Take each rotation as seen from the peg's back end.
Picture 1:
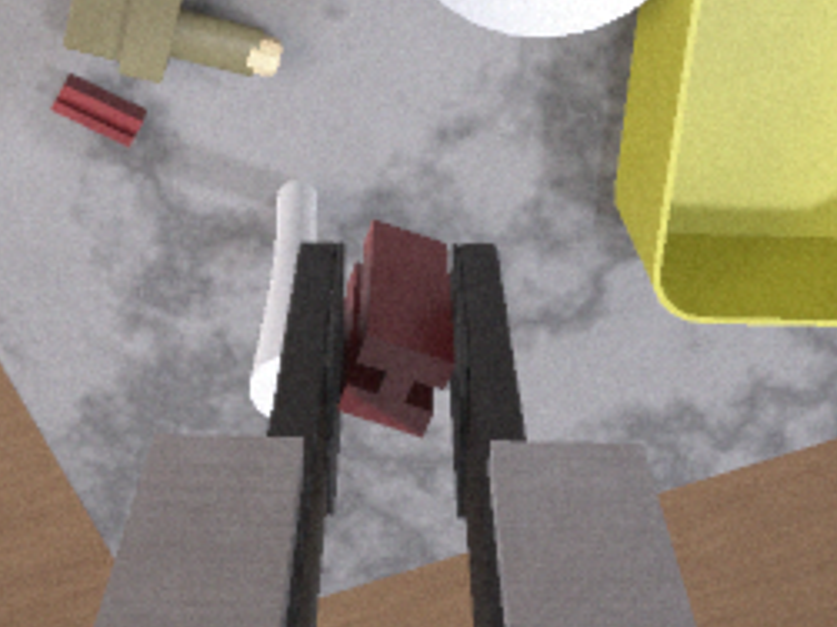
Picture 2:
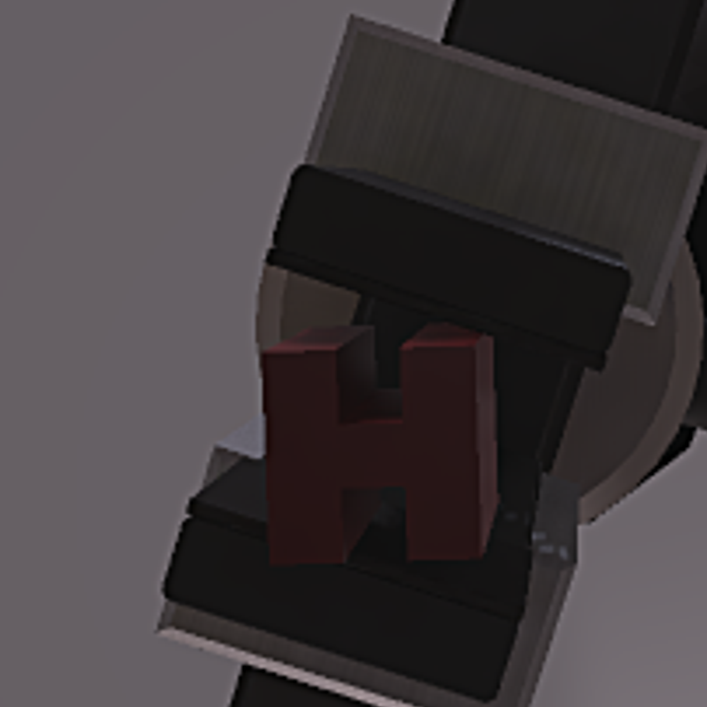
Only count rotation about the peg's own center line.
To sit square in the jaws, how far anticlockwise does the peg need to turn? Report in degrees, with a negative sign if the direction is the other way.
19.8
